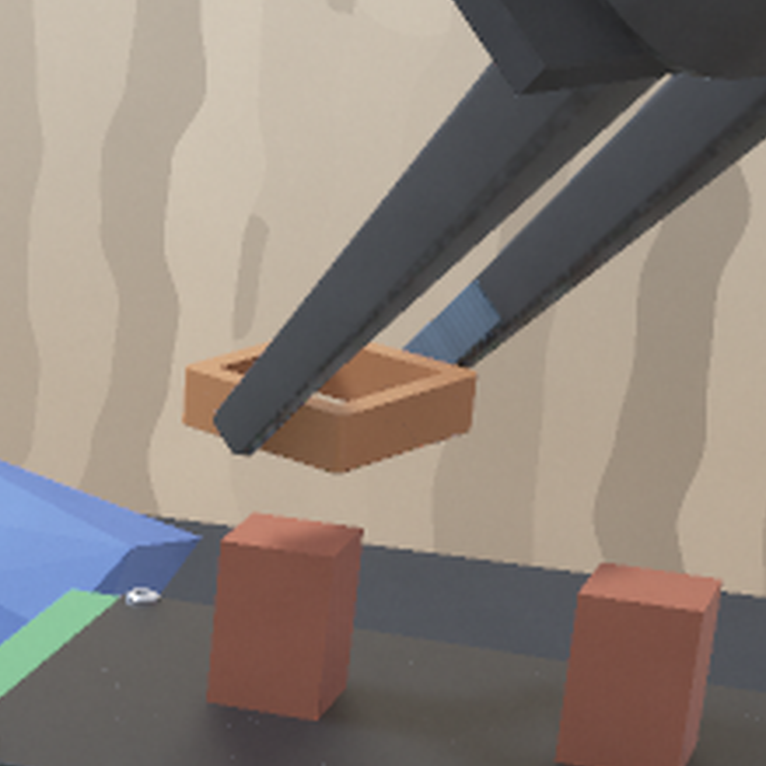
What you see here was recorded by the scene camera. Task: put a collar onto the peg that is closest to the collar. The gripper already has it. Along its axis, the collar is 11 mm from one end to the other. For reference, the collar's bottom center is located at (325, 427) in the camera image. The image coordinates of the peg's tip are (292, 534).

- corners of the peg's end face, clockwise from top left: (220, 540), (253, 512), (363, 528), (334, 557)
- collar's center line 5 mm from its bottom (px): (328, 400)

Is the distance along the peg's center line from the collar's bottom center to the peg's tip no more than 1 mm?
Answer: no
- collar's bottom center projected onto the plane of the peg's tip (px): (314, 537)

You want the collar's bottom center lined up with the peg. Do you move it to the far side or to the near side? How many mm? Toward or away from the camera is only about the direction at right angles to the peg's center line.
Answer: Hard to tell from this view: probably between 7.0 mm to the near side and 3.0 mm to the far side. A closer look or another angle would help.

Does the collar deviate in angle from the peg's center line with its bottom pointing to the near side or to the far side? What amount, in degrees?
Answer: far side, 4 degrees

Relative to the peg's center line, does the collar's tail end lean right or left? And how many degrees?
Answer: left, 1 degree

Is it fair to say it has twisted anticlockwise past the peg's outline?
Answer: No

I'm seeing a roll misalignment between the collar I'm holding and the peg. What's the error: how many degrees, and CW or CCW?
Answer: 25° CW
